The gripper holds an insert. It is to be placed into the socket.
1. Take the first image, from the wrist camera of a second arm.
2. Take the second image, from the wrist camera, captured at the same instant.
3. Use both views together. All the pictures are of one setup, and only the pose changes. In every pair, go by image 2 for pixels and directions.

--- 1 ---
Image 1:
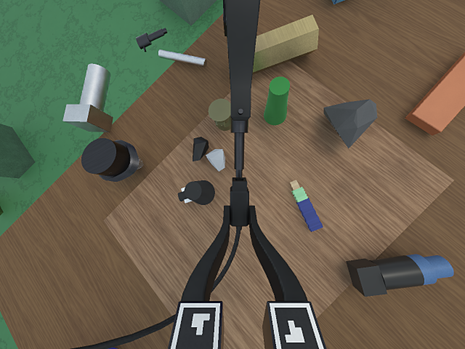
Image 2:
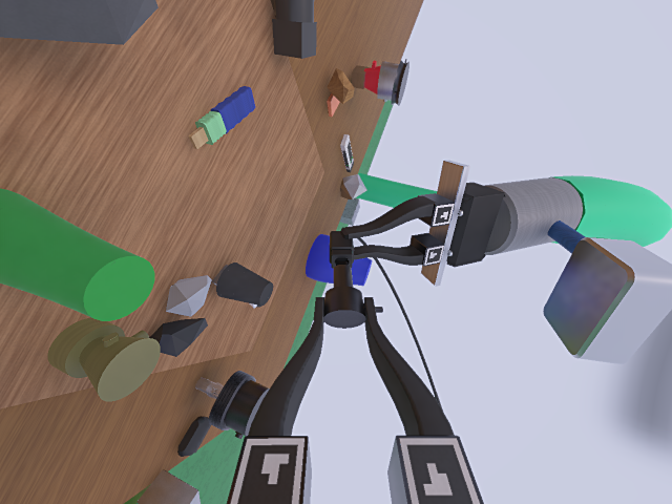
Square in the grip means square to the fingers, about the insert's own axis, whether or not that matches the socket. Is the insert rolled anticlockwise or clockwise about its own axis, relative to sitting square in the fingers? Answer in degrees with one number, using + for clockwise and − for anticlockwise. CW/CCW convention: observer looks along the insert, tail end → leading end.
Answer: 0
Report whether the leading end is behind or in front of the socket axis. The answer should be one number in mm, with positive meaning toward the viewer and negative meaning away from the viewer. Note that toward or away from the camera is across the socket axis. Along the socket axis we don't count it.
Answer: -0.3
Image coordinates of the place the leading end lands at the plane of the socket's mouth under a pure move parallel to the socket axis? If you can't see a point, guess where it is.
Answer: (342, 262)

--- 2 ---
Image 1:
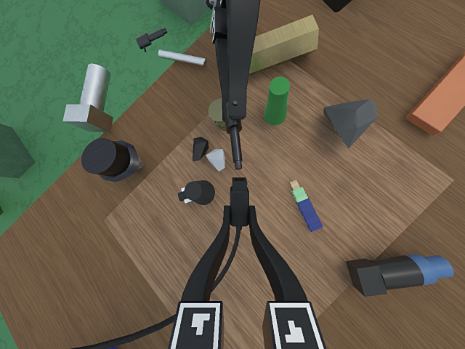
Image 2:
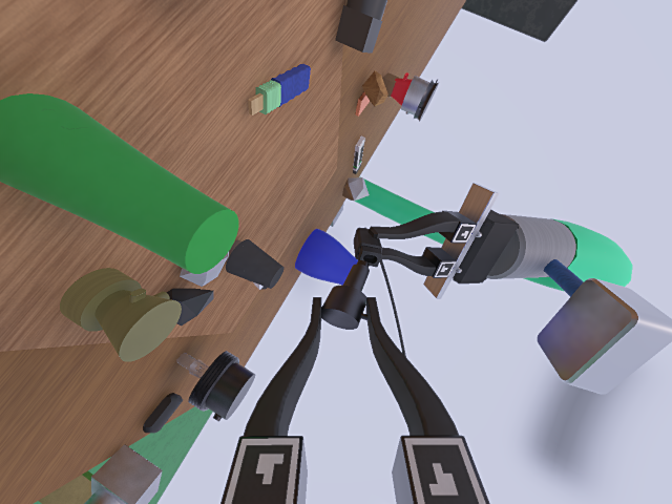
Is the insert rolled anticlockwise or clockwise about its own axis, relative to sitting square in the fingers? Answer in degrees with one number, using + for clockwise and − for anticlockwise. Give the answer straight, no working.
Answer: 5
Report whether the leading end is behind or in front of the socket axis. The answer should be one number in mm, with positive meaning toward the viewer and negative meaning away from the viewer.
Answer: 1.9
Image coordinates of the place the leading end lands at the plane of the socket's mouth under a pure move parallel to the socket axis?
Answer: (362, 258)

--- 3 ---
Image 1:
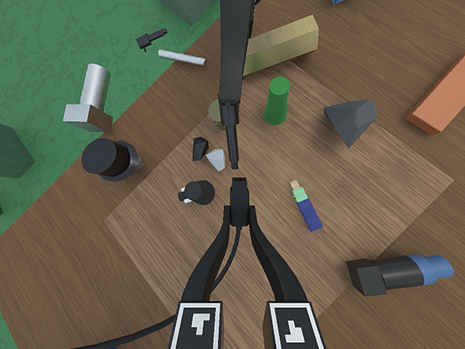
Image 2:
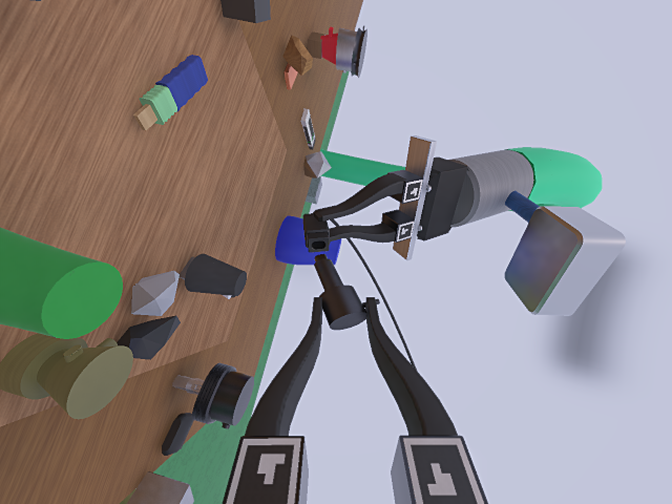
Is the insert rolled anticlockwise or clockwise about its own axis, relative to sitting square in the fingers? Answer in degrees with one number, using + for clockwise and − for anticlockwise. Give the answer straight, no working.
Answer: 2
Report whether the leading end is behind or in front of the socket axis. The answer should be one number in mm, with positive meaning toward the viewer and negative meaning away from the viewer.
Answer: -3.0
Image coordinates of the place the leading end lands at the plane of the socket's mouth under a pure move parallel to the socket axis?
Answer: (318, 249)

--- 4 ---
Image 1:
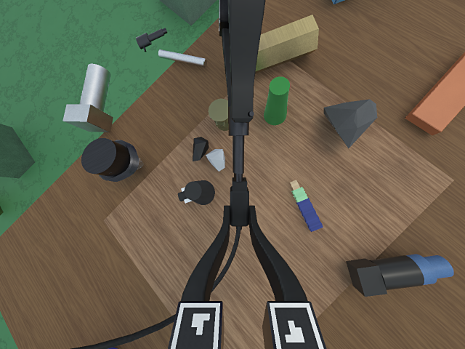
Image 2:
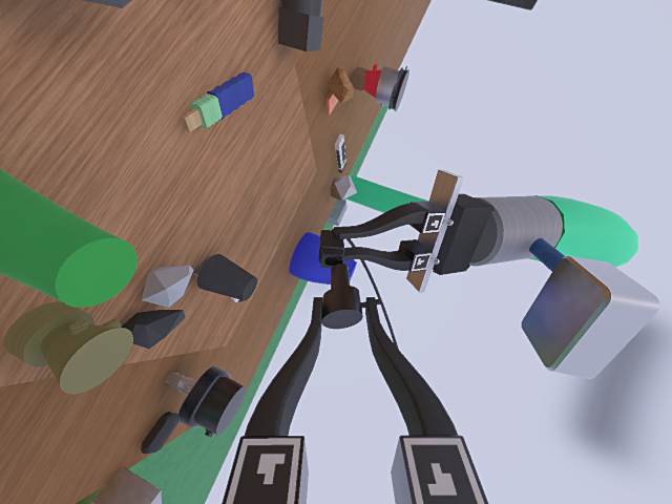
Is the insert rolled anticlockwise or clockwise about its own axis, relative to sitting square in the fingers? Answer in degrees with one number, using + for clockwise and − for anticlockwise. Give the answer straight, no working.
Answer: -15
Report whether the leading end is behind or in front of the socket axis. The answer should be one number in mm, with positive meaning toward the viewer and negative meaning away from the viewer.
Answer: -1.5
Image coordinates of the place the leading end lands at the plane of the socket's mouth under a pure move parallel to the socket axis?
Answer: (339, 263)

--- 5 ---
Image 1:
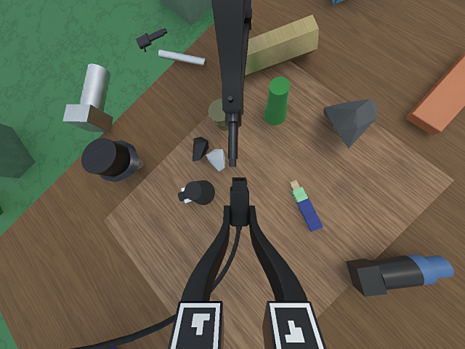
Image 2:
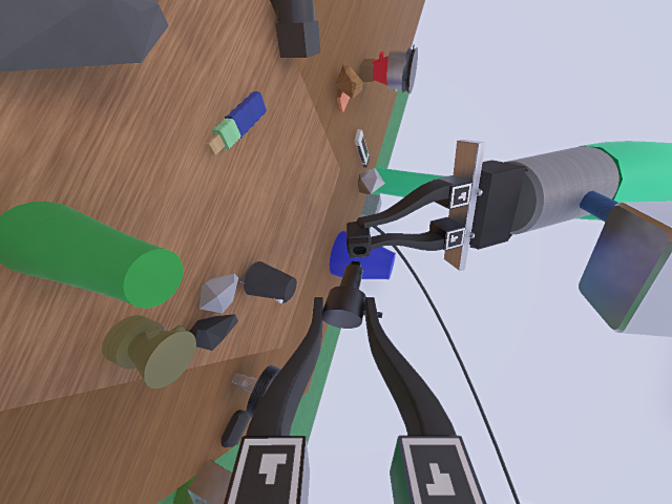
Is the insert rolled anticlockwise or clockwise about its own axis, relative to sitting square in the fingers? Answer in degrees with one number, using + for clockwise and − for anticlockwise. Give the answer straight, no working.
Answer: 0
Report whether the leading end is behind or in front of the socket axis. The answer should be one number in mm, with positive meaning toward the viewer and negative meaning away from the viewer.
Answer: -4.6
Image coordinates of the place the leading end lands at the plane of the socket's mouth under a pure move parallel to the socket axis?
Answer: (355, 257)
